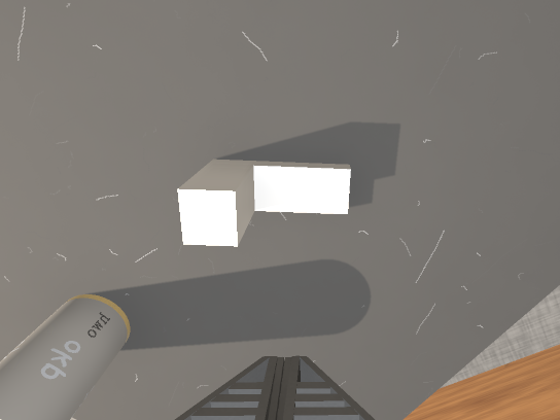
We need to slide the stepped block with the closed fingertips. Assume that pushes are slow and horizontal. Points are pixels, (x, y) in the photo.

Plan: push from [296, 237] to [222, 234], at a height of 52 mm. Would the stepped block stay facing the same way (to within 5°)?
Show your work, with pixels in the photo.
In the photo, it goes mostly left.
The center of mass is at [248, 194]. Projected to the push's height, it's at [239, 210].
The push's line passes below the center of mass.
Pushing left, below the center of mass, turns it clockwise.
Answer: No.
